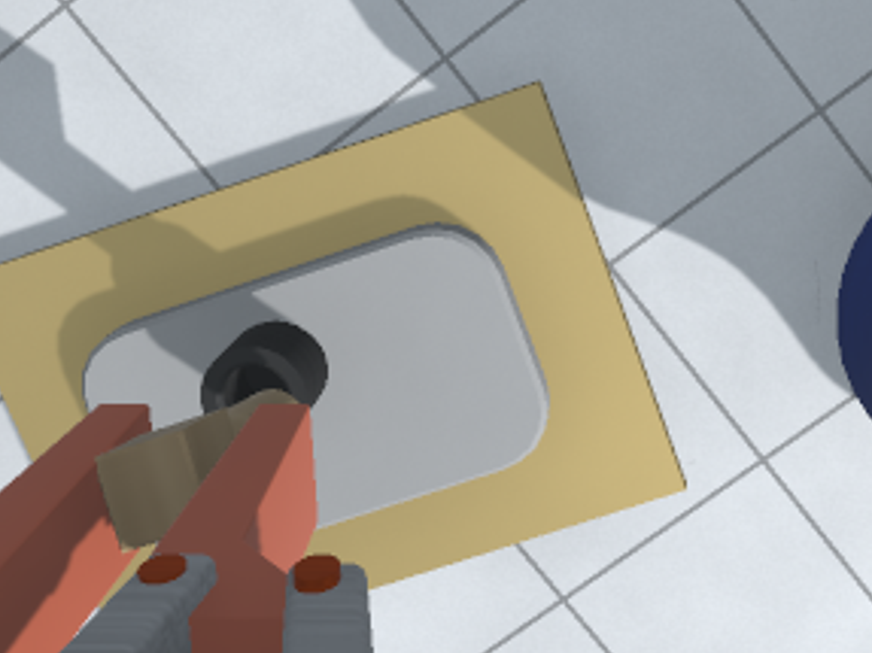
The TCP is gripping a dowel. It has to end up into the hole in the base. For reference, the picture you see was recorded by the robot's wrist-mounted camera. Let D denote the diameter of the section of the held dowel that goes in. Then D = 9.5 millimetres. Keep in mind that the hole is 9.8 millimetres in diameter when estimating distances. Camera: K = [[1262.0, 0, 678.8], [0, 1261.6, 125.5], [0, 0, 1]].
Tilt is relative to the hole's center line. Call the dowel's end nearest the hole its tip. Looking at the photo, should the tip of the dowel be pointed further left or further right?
It should be pointed further left.
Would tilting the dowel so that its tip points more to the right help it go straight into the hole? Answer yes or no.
no
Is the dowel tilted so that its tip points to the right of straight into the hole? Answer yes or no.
yes
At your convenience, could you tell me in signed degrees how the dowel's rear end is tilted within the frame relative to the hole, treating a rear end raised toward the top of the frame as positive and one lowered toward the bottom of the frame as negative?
+10°
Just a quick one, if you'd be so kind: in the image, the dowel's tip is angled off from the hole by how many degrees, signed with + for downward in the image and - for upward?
+10°
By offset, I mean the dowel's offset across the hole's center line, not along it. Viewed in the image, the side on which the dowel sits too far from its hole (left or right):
Right
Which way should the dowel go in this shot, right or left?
It should go left.
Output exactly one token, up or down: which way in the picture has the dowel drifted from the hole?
down
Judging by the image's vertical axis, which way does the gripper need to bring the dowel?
Up
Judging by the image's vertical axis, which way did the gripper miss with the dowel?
Down
